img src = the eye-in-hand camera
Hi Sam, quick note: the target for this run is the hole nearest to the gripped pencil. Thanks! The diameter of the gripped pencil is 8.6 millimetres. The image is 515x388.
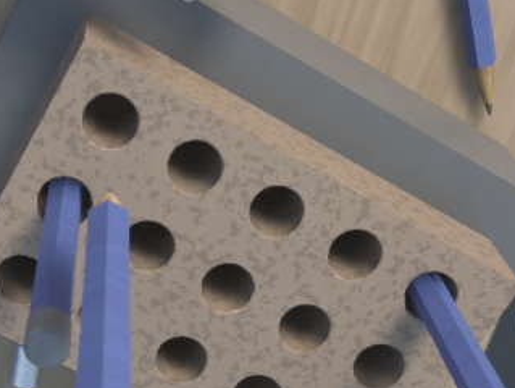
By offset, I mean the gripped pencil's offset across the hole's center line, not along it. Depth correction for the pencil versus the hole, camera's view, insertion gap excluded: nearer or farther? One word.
nearer

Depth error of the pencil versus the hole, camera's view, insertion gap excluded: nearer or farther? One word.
farther

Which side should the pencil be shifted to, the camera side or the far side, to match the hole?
The camera side, 1.5 mm.
